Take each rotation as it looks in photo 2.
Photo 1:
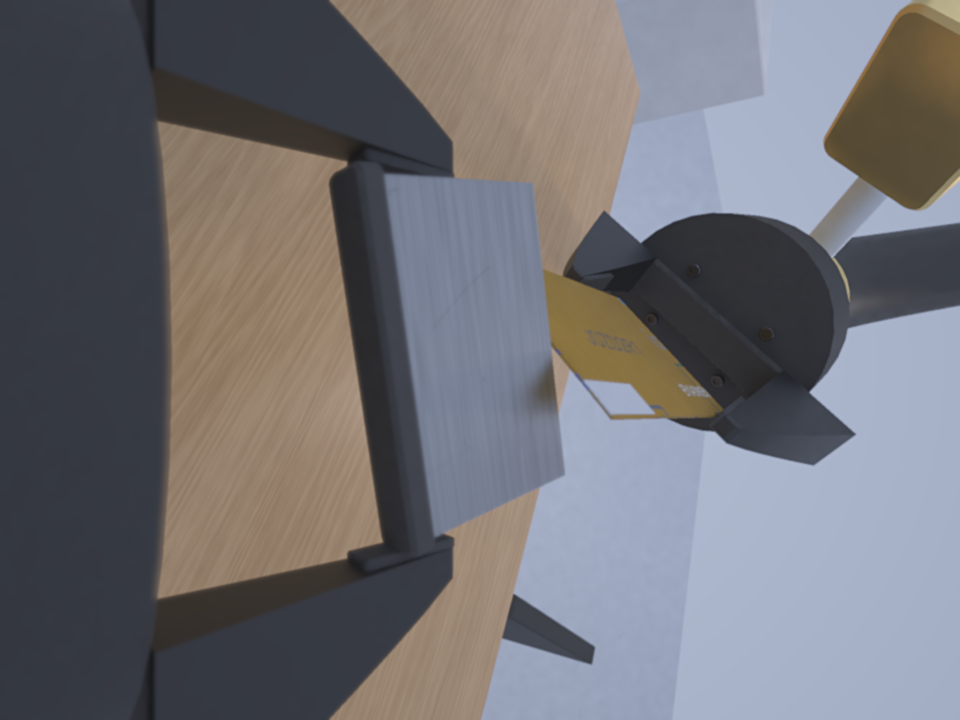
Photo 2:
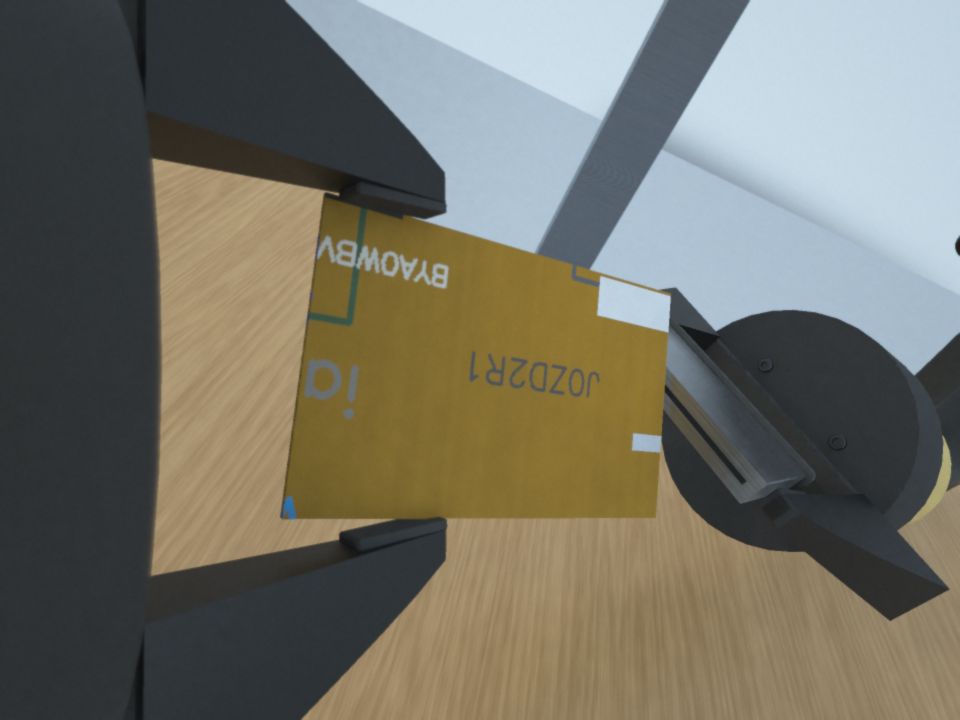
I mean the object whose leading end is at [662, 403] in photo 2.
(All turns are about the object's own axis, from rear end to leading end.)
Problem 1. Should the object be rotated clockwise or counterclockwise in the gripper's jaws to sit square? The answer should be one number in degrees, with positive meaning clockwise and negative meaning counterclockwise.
2

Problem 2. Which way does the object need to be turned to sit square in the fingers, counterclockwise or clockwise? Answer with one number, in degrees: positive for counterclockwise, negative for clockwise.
-2

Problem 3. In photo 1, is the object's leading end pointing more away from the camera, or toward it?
toward
